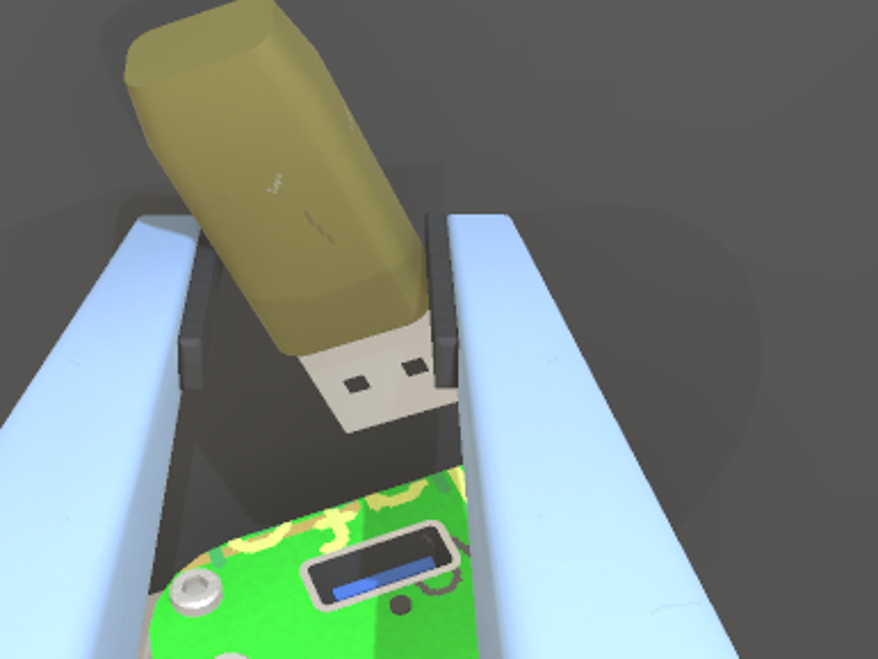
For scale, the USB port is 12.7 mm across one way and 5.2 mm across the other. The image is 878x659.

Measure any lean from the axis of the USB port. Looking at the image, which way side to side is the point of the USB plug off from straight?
Right
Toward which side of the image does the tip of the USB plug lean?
Right
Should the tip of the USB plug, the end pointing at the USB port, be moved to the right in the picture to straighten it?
No
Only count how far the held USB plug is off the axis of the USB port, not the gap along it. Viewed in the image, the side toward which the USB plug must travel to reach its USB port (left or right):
Left
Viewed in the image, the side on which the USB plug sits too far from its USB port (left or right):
Right
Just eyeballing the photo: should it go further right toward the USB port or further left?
It should go further left.
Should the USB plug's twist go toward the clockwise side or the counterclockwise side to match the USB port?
counterclockwise
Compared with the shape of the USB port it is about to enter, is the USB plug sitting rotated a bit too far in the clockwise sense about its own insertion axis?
Yes
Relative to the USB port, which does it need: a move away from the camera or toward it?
toward
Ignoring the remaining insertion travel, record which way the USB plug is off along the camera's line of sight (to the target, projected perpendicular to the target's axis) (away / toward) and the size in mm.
Away, 2 mm
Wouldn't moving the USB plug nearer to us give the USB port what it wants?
Yes
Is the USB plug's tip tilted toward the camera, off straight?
No.
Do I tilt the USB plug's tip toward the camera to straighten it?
Yes.
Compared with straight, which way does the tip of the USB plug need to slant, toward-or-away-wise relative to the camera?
Toward the camera
